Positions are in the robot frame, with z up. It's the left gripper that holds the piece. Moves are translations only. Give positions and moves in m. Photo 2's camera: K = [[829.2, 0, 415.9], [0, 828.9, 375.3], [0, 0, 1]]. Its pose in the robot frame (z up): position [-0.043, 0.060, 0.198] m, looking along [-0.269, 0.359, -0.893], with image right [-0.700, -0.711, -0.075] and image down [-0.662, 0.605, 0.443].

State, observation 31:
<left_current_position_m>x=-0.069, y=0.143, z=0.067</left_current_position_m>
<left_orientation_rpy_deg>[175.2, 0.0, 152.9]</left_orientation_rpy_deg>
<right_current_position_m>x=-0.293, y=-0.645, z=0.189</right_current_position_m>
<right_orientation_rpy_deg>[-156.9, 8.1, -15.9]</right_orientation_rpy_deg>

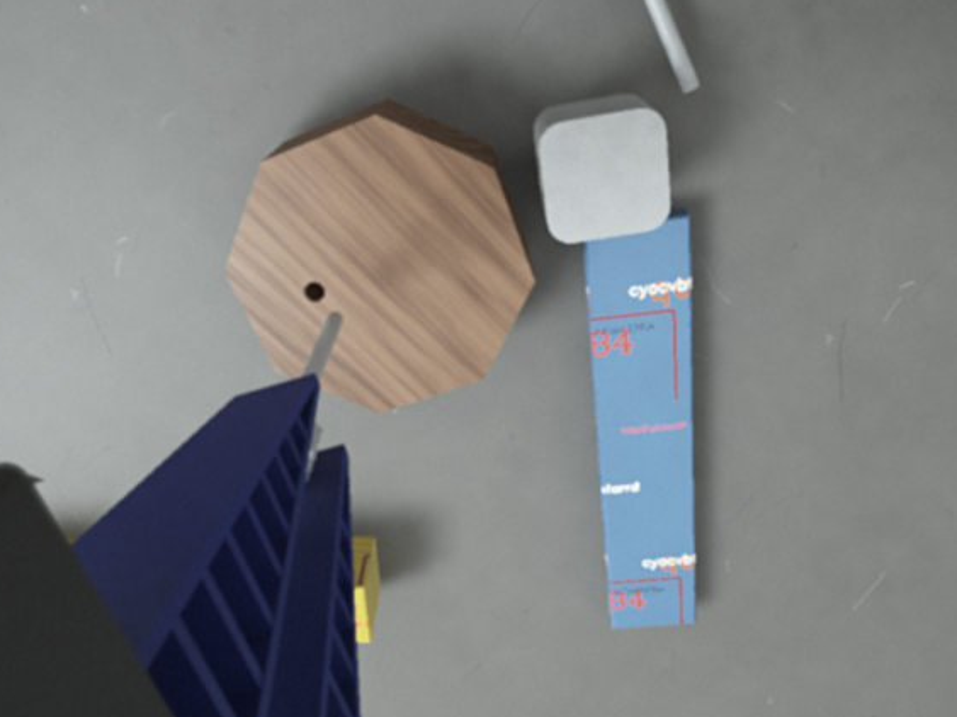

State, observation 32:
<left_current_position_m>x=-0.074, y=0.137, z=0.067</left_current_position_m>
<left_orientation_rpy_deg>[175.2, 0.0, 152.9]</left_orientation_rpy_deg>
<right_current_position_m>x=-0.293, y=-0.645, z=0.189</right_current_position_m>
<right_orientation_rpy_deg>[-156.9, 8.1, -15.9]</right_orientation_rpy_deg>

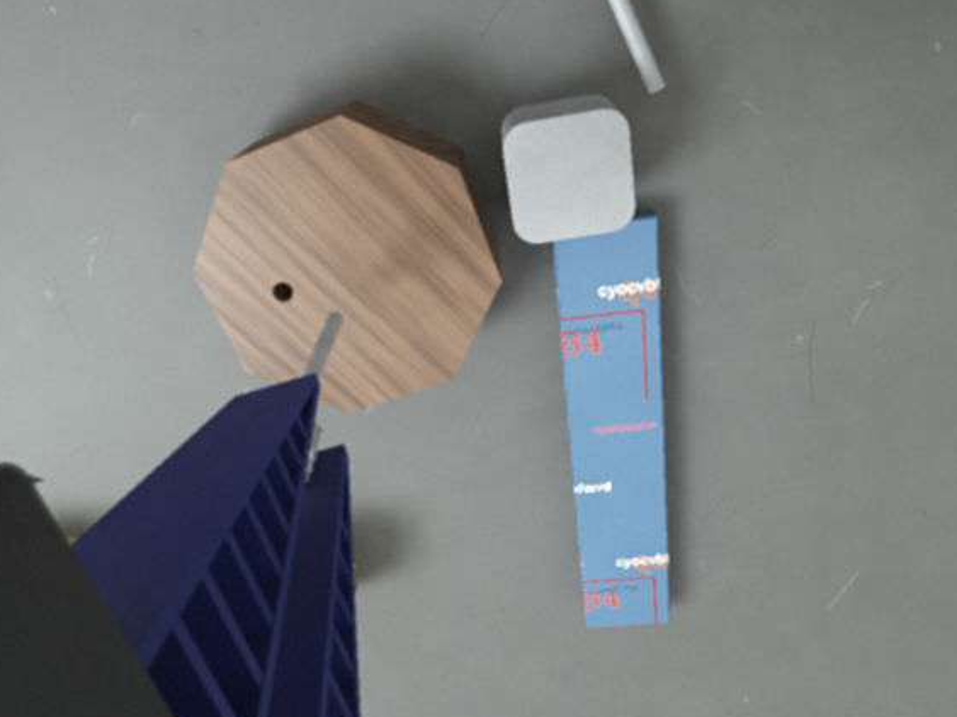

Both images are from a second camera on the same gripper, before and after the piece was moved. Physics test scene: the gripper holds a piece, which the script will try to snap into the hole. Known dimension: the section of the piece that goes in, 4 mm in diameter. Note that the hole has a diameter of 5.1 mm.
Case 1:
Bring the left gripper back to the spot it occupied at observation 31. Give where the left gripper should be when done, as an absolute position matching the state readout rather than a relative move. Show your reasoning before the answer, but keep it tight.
Now at x=-0.074, y=0.137, z=0.067
Move by x=0.005, y=0.006, z=0.000
x: -0.074 + 0.005 = -0.069
y: 0.137 + 0.006 = 0.143
z: 0.067 + 0.000 = 0.067
Answer: x=-0.069, y=0.143, z=0.067
